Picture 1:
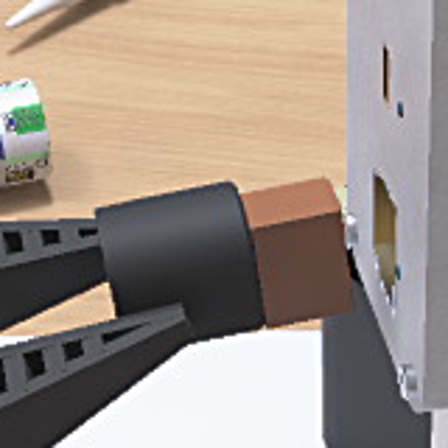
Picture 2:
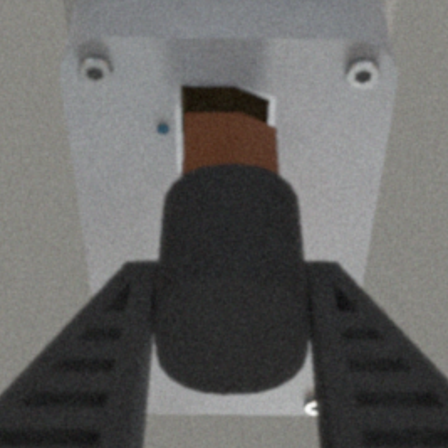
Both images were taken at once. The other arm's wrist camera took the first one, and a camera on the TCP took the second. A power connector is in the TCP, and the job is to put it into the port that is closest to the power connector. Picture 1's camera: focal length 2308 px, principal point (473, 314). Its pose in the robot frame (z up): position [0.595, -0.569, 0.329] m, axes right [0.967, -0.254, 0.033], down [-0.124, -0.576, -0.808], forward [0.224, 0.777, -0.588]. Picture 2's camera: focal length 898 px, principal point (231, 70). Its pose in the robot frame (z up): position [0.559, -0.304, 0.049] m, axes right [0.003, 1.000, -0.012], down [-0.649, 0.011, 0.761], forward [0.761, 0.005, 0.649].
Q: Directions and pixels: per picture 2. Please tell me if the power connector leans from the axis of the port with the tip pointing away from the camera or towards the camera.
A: Away

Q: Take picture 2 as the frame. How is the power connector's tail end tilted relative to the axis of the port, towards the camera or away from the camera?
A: Towards
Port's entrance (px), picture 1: (384, 234)
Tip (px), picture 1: (339, 236)
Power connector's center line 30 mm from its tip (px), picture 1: (130, 279)
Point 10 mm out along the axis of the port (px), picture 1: (315, 242)
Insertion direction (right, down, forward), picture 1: [0.97, -0.12, 0.22]
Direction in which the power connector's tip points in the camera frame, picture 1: [0.97, -0.21, 0.16]
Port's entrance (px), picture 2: (224, 128)
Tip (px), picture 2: (230, 158)
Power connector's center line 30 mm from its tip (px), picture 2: (231, 320)
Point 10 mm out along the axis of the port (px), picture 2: (224, 177)
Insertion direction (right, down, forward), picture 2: [0.00, -0.65, 0.76]
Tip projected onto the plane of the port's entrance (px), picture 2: (231, 129)
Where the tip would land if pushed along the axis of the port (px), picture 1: (382, 230)
